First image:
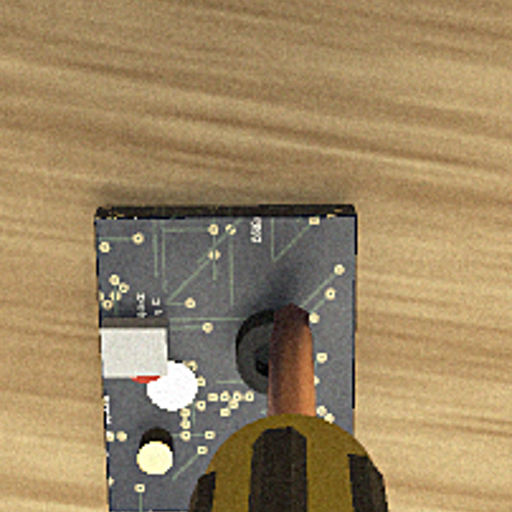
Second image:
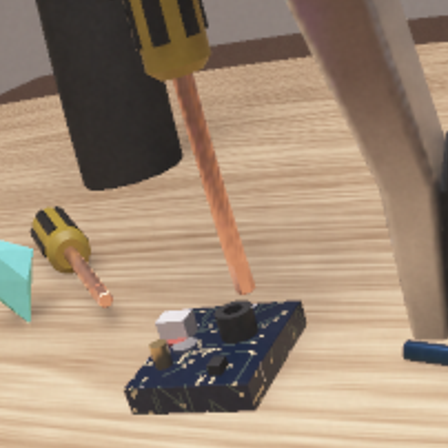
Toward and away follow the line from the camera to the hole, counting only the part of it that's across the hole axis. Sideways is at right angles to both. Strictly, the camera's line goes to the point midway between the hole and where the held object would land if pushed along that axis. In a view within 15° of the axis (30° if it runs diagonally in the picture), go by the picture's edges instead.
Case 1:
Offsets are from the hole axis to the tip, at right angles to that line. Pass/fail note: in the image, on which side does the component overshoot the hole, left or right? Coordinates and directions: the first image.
Right
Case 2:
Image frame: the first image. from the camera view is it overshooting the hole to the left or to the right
to the right
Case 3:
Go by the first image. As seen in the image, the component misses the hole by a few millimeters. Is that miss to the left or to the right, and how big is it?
To the right, 3.4 mm
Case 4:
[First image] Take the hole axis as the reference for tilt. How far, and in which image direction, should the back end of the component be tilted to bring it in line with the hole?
3° to the right
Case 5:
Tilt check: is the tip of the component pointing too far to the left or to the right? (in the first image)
right
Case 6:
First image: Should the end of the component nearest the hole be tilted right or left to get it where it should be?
left
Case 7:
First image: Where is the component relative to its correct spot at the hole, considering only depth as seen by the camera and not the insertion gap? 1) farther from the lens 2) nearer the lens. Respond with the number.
2
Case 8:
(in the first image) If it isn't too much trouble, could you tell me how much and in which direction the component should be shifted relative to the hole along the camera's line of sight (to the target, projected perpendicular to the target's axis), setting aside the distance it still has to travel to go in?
6.2 mm away from the camera
